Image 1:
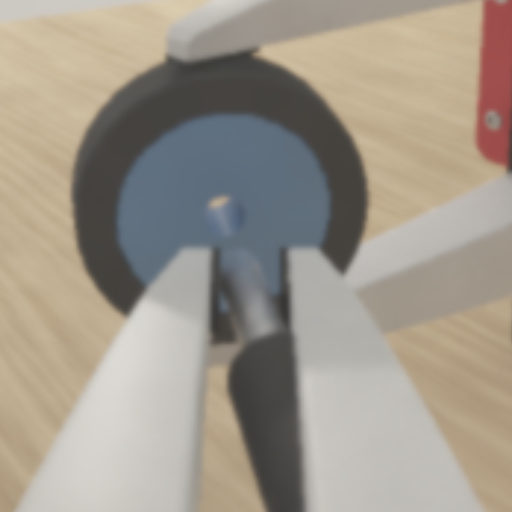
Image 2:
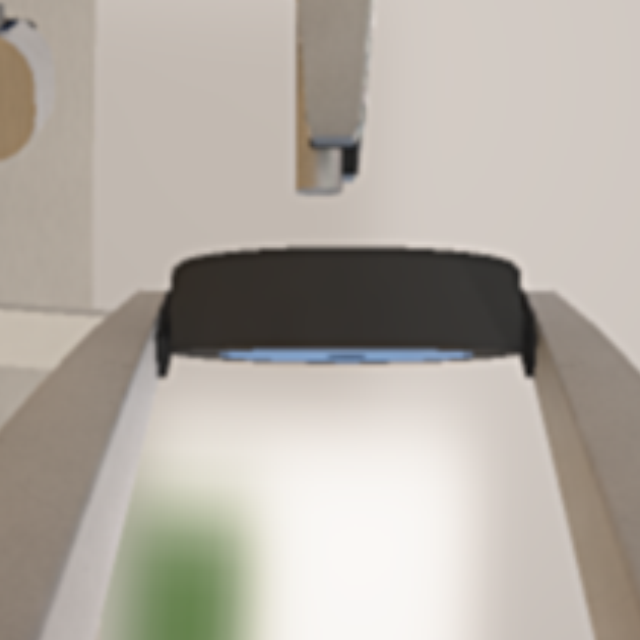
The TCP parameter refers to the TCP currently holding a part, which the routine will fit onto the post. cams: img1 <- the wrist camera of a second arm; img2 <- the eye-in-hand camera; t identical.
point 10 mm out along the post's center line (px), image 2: (318, 257)
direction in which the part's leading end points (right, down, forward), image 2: [0.01, -0.96, 0.27]
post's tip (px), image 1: (236, 268)
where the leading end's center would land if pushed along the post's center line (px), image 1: (236, 245)
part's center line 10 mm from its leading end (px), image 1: (215, 194)
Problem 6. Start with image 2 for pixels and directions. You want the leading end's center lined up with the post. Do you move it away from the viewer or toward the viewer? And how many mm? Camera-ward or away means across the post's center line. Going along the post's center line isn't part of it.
away, 0.1 mm
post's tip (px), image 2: (318, 191)
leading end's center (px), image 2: (346, 269)
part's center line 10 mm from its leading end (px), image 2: (346, 336)
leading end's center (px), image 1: (224, 216)
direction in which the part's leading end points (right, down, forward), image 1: [0.18, 0.28, -0.94]
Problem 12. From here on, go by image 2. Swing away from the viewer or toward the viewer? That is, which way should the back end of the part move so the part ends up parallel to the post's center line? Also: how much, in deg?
0°
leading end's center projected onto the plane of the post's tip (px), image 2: (346, 191)
